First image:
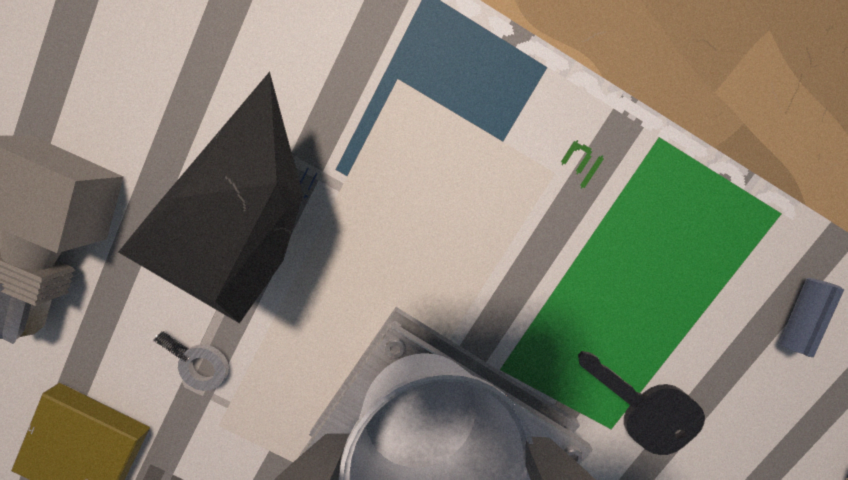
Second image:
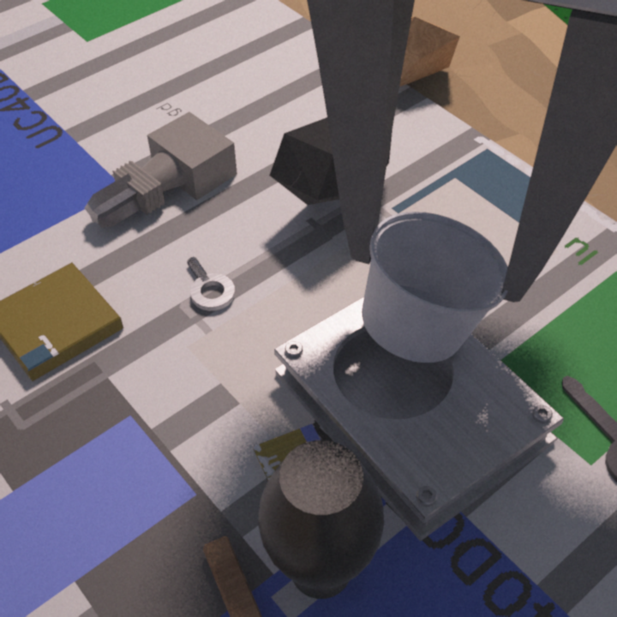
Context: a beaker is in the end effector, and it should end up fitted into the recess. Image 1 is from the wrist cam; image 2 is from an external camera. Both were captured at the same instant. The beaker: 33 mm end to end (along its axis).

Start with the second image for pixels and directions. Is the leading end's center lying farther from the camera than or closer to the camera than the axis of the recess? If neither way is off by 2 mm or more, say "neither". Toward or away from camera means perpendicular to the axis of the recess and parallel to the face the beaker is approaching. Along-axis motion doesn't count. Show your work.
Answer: The second image: leading end at (412,322), recess at (393,368)
The first image: leading end at (421,411), recess at (418,447)
Let g be the gap along the axis, d the offset away from the second image's camera, and s the offset to the right in the second image
s ≈ 5.0 mm
In the second image it looks 18.1 mm out along the axis: 0.59 g + 0.81 d - 0.01 s = 18.1
In the first image it looks -10.9 mm out along the axis: 0.66 g - 0.73 d - 0.19 s = -10.9
Solving: g = 5.4 mm, d = 18.5 mm
Answer: Farther

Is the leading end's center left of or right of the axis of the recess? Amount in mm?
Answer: 5.0 mm right

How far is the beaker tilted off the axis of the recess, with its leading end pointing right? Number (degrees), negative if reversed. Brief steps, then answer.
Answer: Leading end at (412,322)
30 mm back along its center line: (438,265)
If it were straight, that would be at (418,270)
The difference has a component of 18.9 px right
At about 2.82 px/mm, that's 18.9 / 2.82 = 6.7 mm
Its tail end leans asin(6.7 / 30) = 13° that way, so its leading end points left
Answer: -13

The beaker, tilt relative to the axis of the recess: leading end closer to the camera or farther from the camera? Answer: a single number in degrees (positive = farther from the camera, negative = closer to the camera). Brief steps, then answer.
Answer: Leading end at (412,322)
30 mm back along its center line: (438,265)
If it were straight, that would be at (418,270)
The difference has a component of 8.3 px farther from the camera
At about 2.05 px/mm, that's 8.3 / 2.05 = 4.0 mm
Its tail end leans asin(4.0 / 30) = 8° that way, so its leading end points closer to the camera
Answer: -8
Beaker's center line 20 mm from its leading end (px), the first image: (431,444)
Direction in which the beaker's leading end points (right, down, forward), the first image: [-0.17, -0.04, 0.98]
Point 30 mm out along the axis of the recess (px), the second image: (398,317)
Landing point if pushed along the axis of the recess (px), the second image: (410,331)
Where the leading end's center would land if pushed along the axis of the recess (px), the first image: (422,401)

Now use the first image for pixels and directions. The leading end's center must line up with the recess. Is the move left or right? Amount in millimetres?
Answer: 0.2 mm left

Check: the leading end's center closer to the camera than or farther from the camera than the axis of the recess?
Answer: Closer
